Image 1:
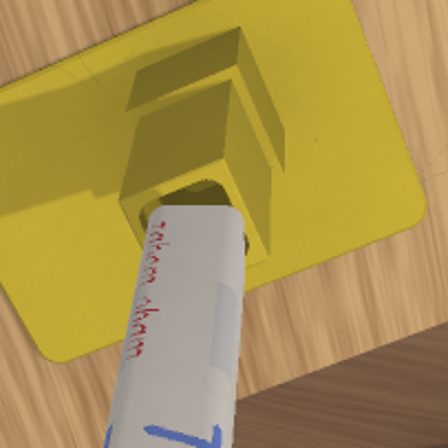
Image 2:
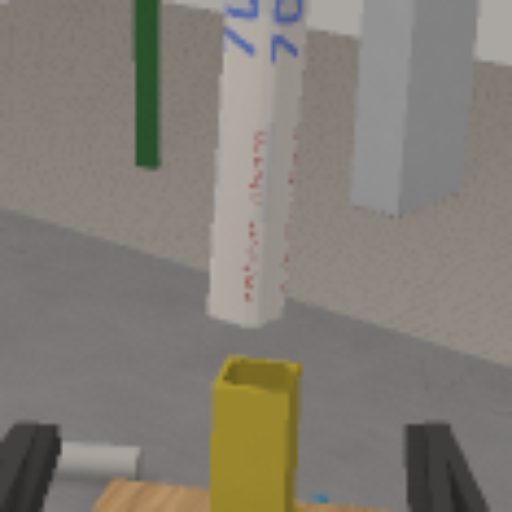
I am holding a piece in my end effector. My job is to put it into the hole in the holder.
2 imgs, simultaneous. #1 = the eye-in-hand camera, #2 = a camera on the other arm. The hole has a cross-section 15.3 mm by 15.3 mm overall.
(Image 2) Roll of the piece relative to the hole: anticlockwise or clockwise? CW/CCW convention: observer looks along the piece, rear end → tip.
Clockwise

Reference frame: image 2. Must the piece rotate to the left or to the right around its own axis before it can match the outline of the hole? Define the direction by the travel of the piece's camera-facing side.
Right

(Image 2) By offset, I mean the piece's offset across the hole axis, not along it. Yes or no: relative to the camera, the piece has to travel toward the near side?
No

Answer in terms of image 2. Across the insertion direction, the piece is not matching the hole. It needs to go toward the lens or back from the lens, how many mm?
Back from the lens, 2.6 mm.

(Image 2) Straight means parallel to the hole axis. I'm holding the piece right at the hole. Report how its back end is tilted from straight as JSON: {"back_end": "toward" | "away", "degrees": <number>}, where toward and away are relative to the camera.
{"back_end": "away", "degrees": 2}

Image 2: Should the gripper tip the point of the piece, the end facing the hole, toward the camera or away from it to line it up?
Away from it
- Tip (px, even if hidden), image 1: (198, 246)
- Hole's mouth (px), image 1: (194, 231)
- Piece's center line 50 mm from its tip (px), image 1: (174, 419)
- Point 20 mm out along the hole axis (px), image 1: (188, 281)
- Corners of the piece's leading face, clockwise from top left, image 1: (154, 208), (238, 208), (239, 283), (159, 283)
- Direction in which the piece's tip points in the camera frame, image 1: [0.01, -0.60, 0.80]
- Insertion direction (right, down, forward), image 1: [0.00, -0.56, 0.83]
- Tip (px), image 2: (245, 317)
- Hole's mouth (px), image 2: (257, 373)
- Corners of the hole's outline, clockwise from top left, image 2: (233, 358), (293, 364), (282, 389), (221, 382)
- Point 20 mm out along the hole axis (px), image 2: (260, 298)
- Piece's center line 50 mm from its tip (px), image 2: (260, 109)
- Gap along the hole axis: 0.0160 m
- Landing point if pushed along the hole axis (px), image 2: (243, 377)
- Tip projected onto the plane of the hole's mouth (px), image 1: (202, 208)
